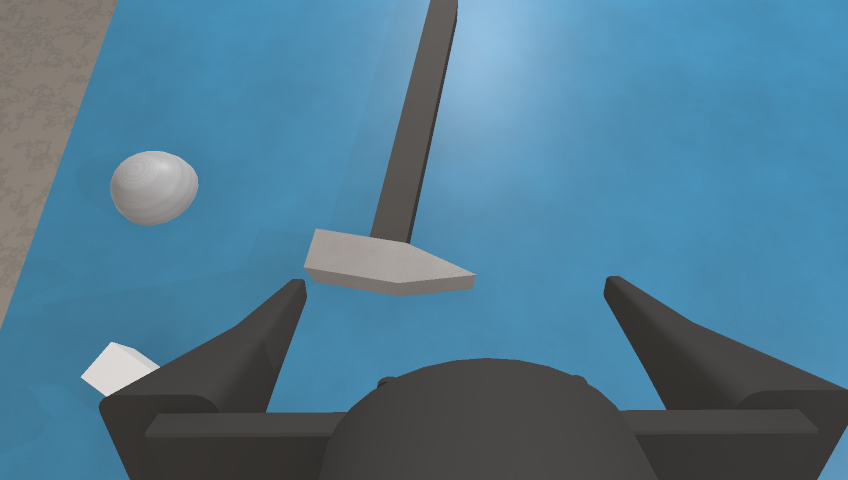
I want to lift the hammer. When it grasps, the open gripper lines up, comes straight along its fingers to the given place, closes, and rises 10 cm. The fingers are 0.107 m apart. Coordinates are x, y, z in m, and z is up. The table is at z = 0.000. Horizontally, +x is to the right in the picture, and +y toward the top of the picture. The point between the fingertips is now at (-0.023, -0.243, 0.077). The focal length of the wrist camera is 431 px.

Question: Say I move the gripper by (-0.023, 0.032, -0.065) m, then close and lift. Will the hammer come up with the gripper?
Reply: Yes.

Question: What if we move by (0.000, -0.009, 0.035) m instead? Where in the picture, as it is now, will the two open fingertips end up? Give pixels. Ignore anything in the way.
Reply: (269, 280) and (657, 277)
